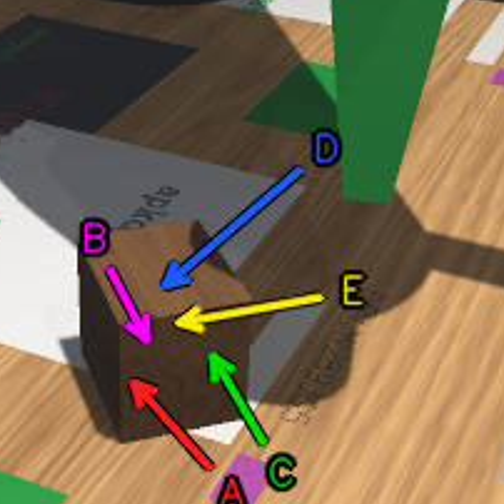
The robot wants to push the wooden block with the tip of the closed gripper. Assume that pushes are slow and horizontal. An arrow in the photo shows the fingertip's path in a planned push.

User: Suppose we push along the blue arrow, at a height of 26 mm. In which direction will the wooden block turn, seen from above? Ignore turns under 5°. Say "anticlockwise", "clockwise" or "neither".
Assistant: anticlockwise
